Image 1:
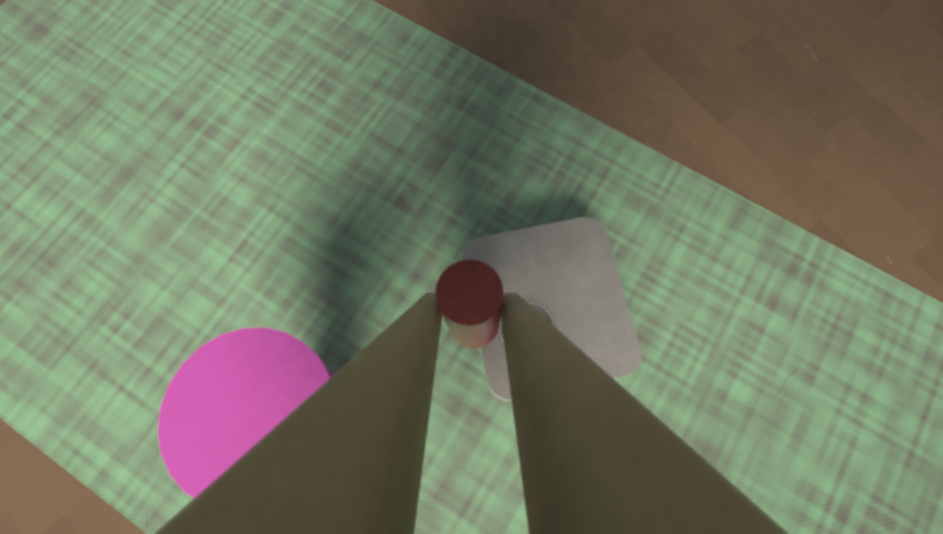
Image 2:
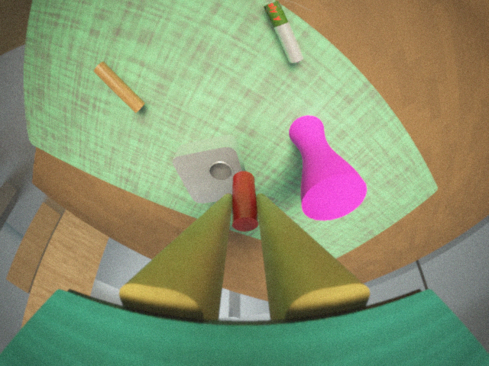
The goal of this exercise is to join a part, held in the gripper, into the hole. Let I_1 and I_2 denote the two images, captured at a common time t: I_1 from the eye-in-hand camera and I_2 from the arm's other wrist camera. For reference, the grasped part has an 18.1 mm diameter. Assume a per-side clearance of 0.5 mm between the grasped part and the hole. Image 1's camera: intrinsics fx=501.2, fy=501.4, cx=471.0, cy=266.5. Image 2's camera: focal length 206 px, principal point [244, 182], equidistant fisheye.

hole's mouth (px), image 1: [527, 328]
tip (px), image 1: [473, 322]
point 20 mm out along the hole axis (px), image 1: [533, 319]
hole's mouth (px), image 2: [220, 171]
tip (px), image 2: [243, 179]
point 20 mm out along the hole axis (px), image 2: [218, 188]
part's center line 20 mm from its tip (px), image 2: [244, 197]
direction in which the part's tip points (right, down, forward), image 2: [-0.03, -0.71, 0.70]
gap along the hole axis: 8.1 mm
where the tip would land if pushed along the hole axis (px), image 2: [243, 172]
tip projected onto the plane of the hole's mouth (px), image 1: [473, 326]
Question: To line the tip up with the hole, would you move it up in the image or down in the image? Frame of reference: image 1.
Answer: down
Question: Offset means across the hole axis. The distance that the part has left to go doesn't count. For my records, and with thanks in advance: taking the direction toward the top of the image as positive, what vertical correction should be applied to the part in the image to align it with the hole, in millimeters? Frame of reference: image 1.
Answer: -1.0 mm
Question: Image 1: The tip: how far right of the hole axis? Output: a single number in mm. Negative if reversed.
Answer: -19.6
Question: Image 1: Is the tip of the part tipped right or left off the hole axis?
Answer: right
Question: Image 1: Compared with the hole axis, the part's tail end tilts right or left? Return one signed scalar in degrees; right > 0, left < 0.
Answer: -1.8
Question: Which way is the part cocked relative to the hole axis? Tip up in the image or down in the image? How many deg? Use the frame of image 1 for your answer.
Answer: down, 0.4 degrees
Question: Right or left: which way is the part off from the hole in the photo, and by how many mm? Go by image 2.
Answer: Right, 19.6 mm
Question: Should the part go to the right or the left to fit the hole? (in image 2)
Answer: It should go to the left.
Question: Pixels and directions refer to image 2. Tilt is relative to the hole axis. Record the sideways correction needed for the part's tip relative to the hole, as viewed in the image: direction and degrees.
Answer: Right, 1.8°
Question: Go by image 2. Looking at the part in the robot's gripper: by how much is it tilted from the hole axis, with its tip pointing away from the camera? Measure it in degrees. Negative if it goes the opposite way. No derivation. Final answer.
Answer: -0.3
